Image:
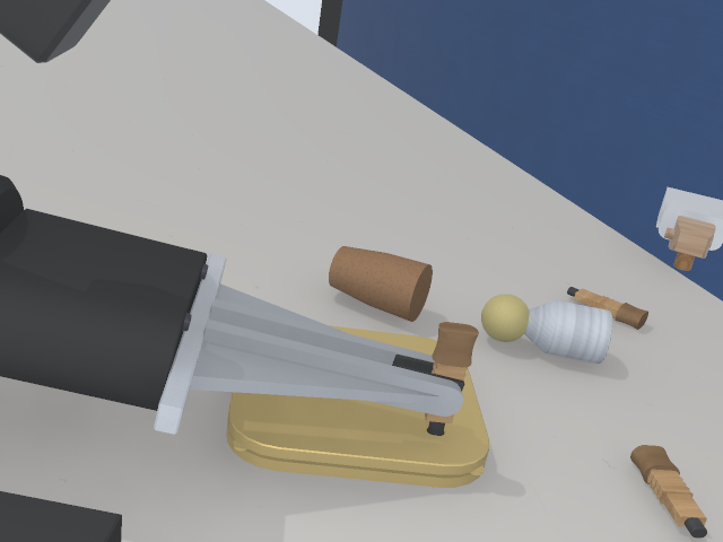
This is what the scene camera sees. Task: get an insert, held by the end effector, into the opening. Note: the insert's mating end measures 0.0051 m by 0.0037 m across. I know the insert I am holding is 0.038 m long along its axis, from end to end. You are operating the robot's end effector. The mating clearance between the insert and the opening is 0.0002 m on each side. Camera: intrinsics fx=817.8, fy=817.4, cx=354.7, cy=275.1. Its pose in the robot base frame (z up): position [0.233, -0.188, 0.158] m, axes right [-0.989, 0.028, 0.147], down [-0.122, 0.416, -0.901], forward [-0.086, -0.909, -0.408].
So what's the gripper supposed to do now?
It's lined up and straight, so guide it straight in.

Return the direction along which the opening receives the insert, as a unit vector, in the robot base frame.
[0.00, 0.00, -1.00]

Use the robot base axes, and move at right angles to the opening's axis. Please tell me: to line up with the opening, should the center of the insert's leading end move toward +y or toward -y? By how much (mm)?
-y, 0.1 mm

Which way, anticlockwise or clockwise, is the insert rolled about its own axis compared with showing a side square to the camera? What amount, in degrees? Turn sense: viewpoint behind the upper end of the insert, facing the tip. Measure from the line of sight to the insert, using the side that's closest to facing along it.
Hard to tell from this view: somewhere between 8 degrees clockwise and 22 degrees anticlockwise. A closer look or another angle would help.

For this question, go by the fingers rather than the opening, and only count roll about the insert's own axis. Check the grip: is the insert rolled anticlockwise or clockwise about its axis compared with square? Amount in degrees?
Can't tell exactly from this view: probably between 19 degrees clockwise and 12 degrees anticlockwise. A closer look or another angle would help.

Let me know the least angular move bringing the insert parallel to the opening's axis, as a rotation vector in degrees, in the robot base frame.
[0, 0, 0]

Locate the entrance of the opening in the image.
(435, 431)

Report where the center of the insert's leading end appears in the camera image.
(435, 431)

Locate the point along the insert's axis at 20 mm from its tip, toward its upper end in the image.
(447, 378)

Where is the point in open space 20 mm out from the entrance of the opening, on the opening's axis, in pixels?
(447, 378)

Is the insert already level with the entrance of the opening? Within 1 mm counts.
Yes

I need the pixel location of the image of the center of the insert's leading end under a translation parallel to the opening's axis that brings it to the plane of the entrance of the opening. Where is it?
(435, 431)

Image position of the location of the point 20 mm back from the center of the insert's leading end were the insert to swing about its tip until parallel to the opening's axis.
(447, 378)

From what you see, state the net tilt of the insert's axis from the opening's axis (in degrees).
0 degrees
